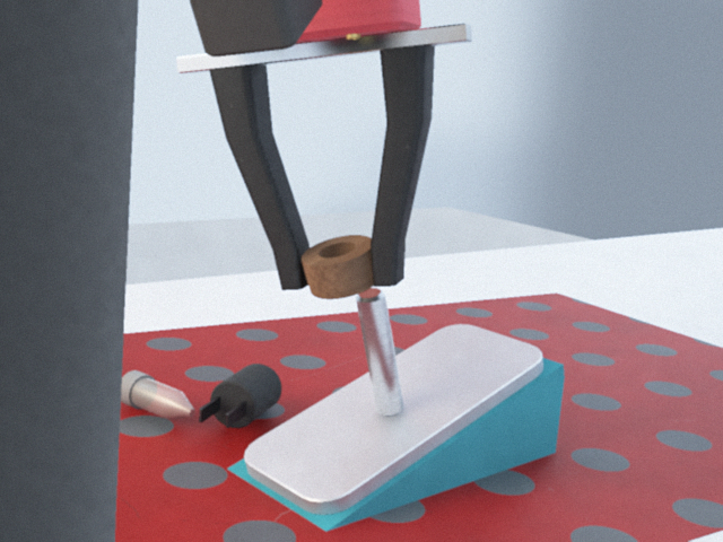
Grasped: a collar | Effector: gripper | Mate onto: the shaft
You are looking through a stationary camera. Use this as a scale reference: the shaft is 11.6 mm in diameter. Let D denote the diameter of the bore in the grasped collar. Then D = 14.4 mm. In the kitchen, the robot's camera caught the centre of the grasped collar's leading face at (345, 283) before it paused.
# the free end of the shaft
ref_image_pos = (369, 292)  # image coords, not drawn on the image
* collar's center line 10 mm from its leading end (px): (339, 259)
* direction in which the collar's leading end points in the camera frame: [0.23, 0.90, 0.37]
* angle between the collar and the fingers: 15°
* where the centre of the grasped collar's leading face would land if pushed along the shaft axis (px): (348, 299)
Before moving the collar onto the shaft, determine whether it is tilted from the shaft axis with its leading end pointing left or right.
right
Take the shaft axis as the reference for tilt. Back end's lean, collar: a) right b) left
b
